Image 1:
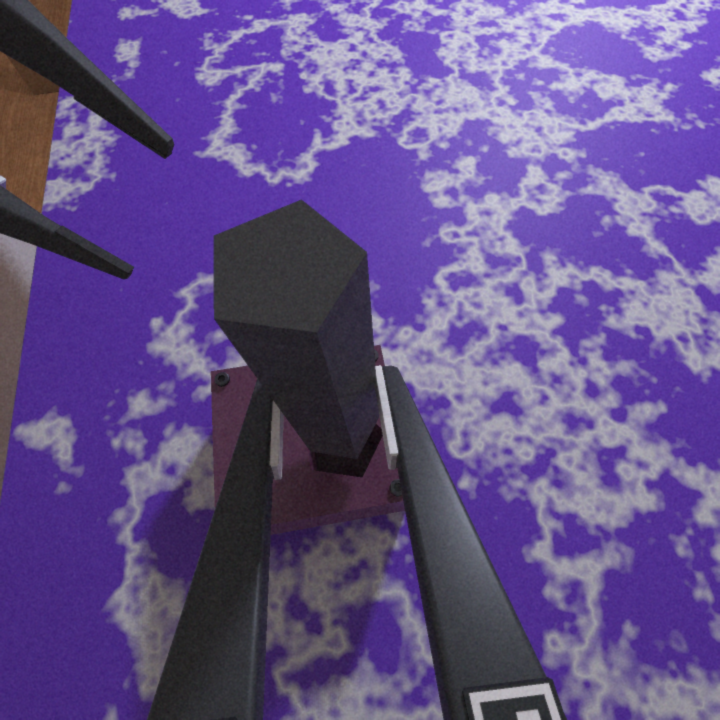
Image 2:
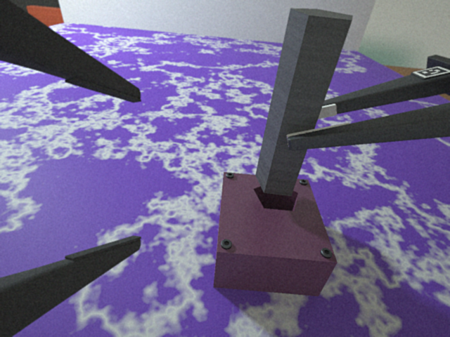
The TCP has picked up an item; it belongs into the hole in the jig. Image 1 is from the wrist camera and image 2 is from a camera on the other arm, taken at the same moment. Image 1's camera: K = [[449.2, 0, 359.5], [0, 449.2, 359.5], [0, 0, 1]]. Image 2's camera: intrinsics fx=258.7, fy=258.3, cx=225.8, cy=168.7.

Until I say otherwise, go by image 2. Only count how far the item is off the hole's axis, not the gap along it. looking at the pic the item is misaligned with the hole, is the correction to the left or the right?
to the right
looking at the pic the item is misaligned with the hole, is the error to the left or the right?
to the left
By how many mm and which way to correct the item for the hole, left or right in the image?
3 mm right
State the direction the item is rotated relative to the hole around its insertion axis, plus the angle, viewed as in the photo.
clockwise, 2°
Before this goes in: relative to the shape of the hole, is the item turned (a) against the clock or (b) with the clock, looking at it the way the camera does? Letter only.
b
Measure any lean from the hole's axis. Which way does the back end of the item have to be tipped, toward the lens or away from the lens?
Away from the lens
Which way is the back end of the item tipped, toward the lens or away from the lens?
Toward the lens
